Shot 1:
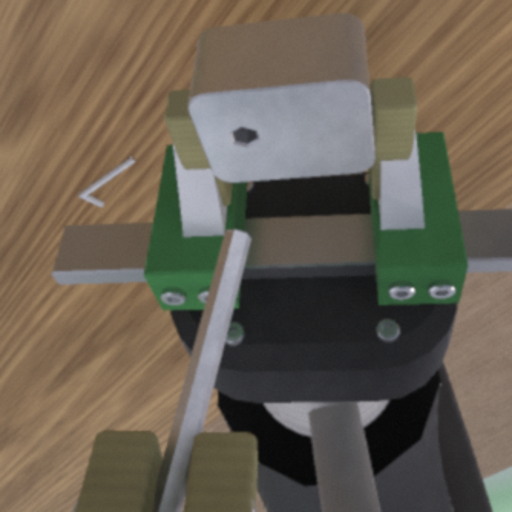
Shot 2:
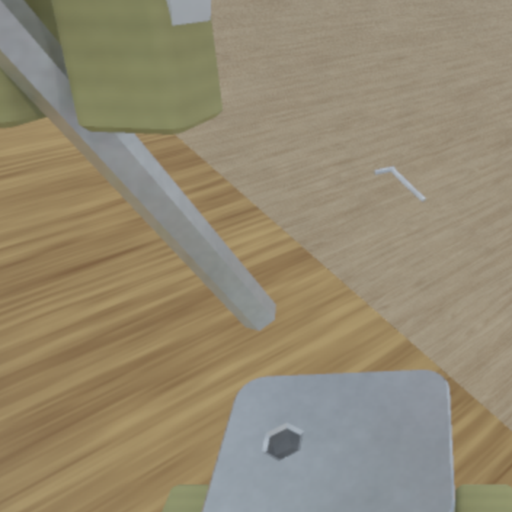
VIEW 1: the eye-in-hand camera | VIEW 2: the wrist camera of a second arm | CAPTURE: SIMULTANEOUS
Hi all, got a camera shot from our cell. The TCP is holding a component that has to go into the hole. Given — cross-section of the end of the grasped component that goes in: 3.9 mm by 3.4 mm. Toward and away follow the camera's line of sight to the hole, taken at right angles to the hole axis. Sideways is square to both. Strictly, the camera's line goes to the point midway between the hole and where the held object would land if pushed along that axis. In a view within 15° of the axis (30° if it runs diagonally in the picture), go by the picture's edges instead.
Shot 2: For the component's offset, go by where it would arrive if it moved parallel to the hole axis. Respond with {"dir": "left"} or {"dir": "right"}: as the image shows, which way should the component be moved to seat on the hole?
{"dir": "left"}
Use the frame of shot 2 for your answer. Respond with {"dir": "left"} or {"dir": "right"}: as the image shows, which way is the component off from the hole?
{"dir": "right"}
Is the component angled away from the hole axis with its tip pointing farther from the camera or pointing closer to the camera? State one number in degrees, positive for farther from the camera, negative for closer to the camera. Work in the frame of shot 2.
6
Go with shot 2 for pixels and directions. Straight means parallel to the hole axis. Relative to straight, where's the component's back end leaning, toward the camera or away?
It's leaning toward the camera.
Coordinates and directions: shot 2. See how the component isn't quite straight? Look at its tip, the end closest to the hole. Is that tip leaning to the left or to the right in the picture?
Right
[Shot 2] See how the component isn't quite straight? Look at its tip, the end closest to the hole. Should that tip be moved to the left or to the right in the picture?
Left
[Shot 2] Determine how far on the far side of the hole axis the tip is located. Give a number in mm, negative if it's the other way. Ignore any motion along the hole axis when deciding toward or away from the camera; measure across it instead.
1.6
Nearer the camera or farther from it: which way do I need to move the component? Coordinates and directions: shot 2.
Nearer the camera.
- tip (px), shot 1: (238,233)
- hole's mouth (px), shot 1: (244,137)
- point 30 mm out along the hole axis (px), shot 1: (231,305)
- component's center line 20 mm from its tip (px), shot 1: (200,377)
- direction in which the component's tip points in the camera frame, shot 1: [0.22, -0.88, 0.43]
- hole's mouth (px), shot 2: (283,441)
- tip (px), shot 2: (261,316)
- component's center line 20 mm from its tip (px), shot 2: (151,192)
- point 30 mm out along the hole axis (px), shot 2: (228,256)
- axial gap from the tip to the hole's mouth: 19.8 mm
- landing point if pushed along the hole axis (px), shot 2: (291,427)
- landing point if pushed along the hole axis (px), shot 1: (246,129)
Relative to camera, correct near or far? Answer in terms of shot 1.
Far
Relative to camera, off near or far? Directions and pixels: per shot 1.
Near
